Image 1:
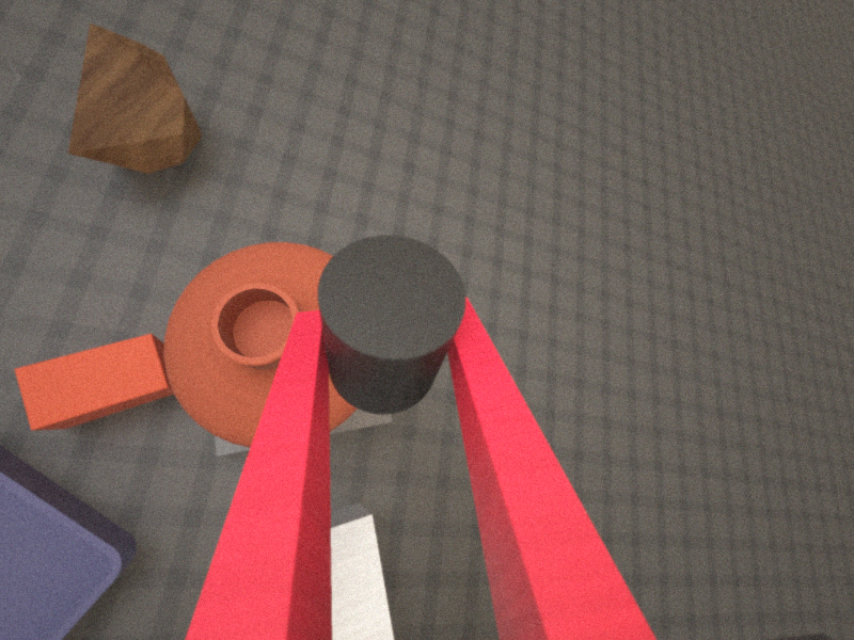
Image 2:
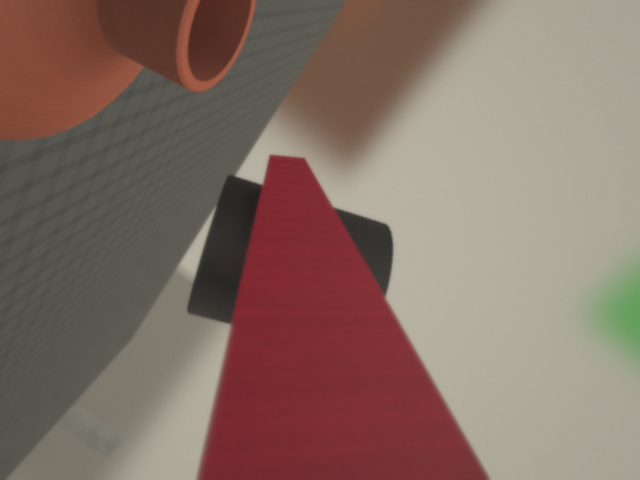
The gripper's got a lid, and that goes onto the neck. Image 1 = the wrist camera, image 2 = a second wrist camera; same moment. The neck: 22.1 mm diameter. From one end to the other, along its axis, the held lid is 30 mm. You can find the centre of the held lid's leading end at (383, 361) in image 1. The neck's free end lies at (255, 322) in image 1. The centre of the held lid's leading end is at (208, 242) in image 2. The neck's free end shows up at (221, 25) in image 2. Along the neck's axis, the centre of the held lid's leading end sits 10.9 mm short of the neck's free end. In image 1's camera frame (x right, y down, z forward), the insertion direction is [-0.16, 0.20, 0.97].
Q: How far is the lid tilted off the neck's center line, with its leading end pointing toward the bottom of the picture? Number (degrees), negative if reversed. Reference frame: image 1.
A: +18.2

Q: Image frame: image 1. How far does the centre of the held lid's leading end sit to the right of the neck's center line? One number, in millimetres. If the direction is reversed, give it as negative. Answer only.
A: +32.2

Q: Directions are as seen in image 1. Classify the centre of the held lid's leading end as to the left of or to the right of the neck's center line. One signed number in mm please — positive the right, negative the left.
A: +32.2

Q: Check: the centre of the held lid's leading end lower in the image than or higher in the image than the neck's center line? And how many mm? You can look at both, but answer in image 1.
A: Lower, 10.7 mm

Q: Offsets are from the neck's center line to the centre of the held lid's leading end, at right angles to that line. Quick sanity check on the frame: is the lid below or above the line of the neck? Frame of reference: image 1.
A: Below
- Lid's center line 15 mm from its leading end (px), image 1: (387, 332)
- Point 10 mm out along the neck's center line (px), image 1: (244, 314)
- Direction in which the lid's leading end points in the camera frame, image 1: [-0.15, 0.50, 0.85]
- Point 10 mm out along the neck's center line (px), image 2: (278, 54)
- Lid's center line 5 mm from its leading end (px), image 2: (235, 250)
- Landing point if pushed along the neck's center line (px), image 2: (155, 214)
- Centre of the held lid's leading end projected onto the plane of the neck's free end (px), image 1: (381, 365)

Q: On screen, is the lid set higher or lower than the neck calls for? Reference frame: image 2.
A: lower

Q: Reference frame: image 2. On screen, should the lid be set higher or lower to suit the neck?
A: higher

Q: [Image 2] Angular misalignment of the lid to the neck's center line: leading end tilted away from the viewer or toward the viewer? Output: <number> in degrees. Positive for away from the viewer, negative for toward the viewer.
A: -15.2

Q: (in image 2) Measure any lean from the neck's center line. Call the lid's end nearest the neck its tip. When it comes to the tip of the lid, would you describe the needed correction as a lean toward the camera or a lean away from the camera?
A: Away
